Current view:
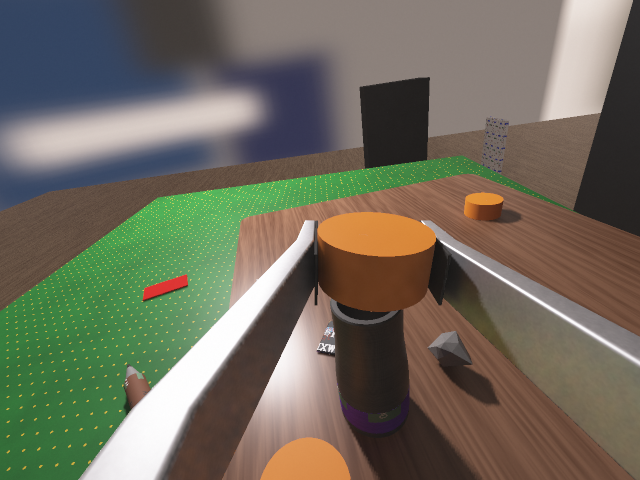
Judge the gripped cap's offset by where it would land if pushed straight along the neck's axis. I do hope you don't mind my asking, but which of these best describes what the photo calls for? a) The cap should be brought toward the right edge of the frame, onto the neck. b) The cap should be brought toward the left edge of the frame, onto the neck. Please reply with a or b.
b
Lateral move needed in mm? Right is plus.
-2.7 mm
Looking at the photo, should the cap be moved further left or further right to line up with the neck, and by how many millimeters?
Further left, 2.7 mm
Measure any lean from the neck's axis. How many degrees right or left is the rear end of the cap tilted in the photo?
7° right.
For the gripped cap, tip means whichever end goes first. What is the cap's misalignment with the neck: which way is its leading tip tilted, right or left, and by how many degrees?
Left, 7 degrees
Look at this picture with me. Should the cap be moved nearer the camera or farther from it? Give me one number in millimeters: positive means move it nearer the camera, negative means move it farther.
-16.0 mm
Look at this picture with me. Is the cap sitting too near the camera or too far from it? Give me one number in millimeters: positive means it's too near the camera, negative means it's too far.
+16.0 mm
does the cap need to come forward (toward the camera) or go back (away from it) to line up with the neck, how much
back, 16.0 mm
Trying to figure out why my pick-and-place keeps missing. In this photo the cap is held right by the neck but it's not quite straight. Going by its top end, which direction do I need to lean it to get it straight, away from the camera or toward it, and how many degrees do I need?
Toward the camera, 5°
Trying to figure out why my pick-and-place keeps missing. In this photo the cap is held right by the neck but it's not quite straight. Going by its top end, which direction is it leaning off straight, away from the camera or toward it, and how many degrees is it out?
Away from the camera, 5°
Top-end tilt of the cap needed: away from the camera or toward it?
The top end needs tilting 5° toward the camera.
